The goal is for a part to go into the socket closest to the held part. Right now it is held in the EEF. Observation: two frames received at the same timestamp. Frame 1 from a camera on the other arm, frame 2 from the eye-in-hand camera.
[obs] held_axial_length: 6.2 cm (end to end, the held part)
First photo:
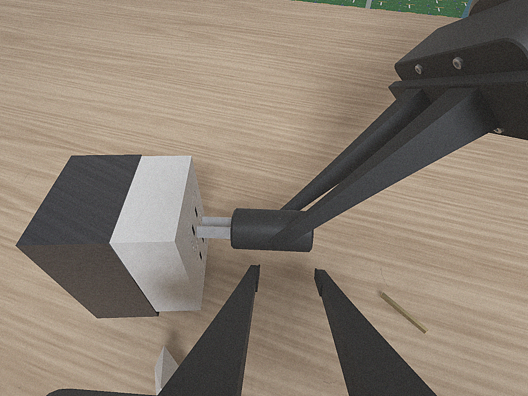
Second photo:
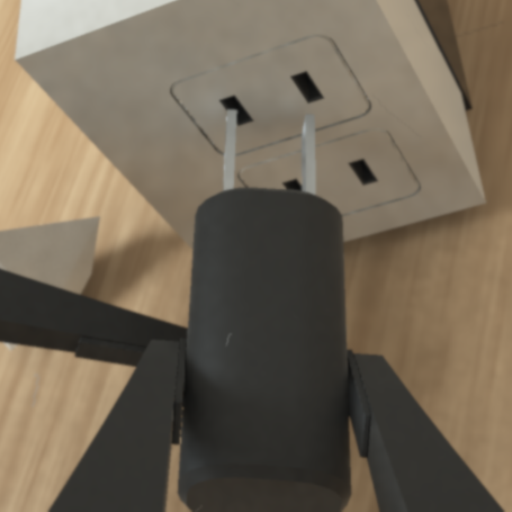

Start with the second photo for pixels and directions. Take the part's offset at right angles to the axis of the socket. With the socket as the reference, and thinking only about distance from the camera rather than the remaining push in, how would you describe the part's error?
Further from the camera than the target
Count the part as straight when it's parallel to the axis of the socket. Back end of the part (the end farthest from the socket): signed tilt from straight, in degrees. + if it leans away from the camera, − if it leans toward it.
1.6°
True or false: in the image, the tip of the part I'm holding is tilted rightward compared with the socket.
True
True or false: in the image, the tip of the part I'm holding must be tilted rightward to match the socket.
False
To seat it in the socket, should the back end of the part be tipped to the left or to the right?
right
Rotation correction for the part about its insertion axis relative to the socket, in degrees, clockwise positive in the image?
-28.0
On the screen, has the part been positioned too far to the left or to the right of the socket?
It has been positioned too far to the left.
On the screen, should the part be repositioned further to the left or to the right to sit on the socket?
It should be repositioned further to the right.
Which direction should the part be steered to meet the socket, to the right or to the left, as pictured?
It should be steered to the right.
